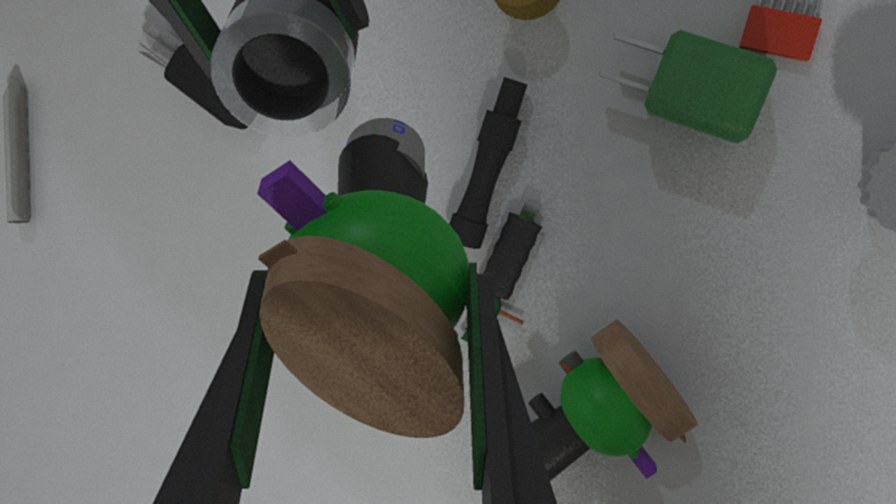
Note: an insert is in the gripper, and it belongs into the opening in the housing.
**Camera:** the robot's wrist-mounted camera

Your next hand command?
Move the insert 25 mm left and 12 mm toward the camera. Then guide it straight in.
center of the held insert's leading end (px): (385, 150)
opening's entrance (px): (281, 78)
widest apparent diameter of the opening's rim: 95 px
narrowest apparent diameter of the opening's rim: 80 px
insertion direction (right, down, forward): [-0.02, -0.64, 0.76]
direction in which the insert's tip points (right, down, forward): [-0.02, -0.64, 0.76]
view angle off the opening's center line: 30°
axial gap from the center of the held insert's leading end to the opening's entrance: 1 mm
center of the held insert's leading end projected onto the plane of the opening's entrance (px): (385, 148)
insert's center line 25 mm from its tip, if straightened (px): (380, 217)
